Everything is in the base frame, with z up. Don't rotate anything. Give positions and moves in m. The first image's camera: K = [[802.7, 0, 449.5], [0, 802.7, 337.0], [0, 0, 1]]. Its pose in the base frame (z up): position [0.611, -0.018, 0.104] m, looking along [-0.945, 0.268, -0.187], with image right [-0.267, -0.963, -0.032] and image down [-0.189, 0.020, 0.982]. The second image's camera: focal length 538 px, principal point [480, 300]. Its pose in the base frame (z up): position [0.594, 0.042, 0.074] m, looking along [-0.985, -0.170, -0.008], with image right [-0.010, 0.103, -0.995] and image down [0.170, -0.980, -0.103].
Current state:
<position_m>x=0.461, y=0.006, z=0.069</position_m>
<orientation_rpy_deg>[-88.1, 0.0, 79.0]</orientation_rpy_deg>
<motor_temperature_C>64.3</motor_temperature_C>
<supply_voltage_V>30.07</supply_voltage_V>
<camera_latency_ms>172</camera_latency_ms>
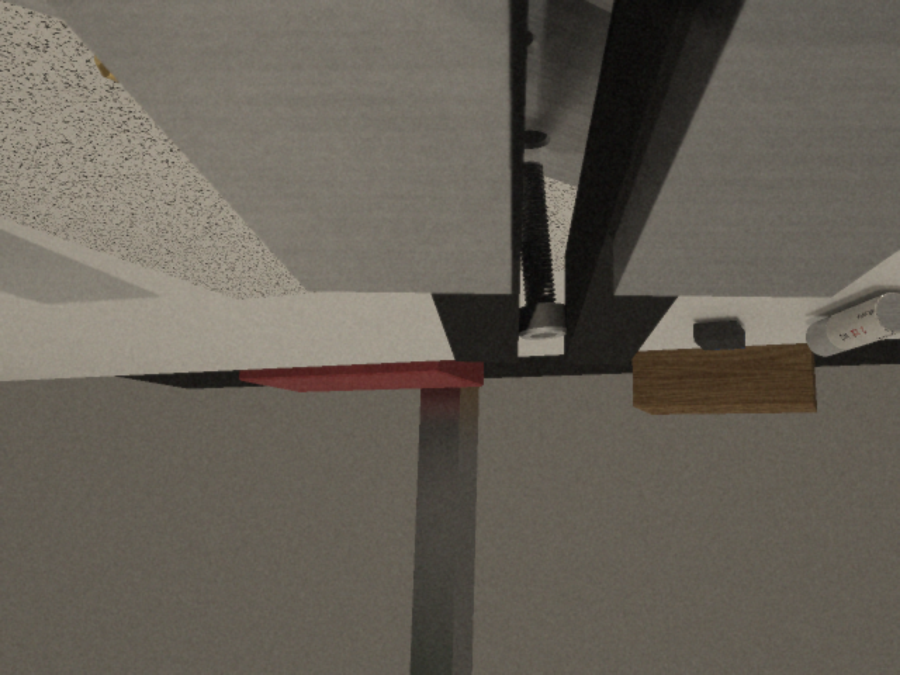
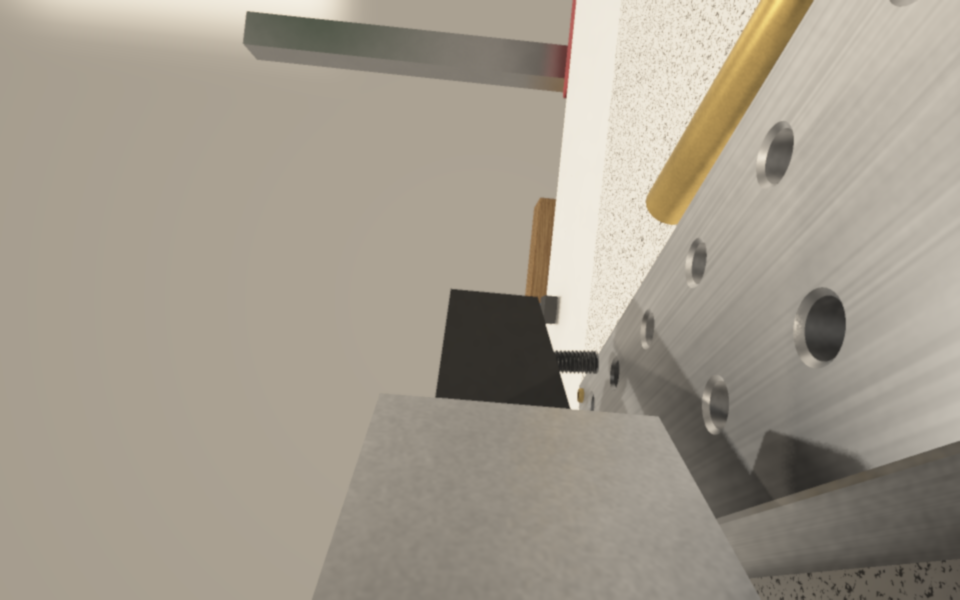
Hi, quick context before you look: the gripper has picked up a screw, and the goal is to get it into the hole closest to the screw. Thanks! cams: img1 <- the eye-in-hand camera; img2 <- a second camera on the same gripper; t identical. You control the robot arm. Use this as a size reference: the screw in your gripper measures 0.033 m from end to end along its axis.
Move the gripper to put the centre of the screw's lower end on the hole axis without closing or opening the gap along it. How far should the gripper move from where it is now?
x=0.005, y=-0.001, z=0.000

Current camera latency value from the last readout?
172 ms
